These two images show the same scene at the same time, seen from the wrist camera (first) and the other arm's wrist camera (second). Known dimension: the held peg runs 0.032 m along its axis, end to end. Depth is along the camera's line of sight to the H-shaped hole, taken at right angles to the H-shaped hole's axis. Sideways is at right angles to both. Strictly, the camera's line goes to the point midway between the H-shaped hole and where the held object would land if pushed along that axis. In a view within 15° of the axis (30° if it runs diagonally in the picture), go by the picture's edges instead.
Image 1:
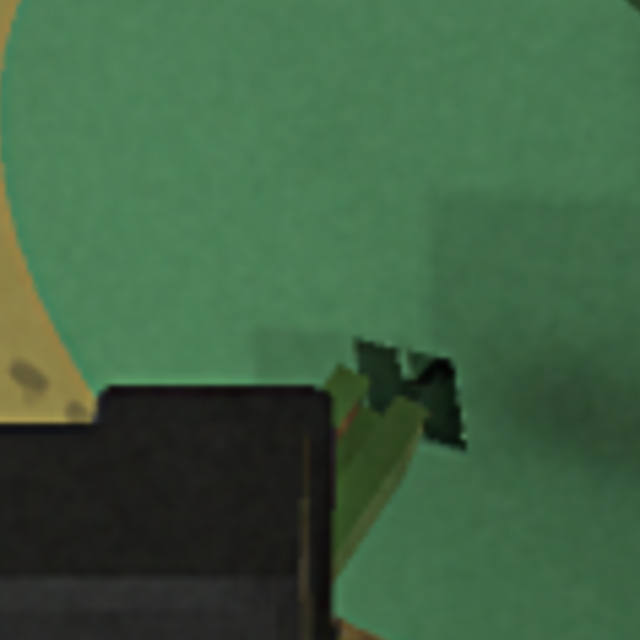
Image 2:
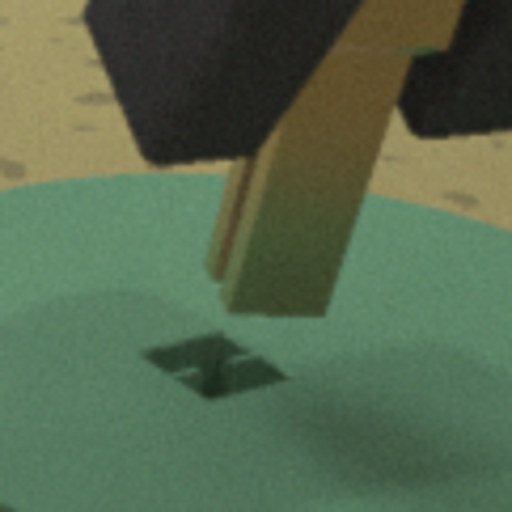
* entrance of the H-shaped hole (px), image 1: [410, 396]
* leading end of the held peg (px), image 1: [372, 421]
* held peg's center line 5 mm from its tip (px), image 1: [343, 462]
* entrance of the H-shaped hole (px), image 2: [215, 364]
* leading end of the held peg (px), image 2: [262, 290]
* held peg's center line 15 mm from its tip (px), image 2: [315, 115]
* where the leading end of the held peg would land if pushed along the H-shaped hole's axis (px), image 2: [247, 362]
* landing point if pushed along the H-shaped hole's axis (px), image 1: [415, 373]
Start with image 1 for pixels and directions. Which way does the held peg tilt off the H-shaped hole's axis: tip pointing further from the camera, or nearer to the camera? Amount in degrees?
4° further
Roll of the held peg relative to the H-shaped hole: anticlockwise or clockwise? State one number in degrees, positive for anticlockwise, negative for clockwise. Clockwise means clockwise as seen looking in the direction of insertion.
-25
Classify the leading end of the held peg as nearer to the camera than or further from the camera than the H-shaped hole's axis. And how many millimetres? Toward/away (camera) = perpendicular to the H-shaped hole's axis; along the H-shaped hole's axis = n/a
2.5 mm nearer
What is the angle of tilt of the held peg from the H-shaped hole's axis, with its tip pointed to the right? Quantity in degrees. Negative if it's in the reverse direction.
-5
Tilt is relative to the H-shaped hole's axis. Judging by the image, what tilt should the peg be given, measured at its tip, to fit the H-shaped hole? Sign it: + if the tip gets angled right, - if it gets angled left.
5°
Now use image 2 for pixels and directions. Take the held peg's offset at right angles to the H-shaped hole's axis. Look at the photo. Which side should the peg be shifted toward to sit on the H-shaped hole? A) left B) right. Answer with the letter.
A
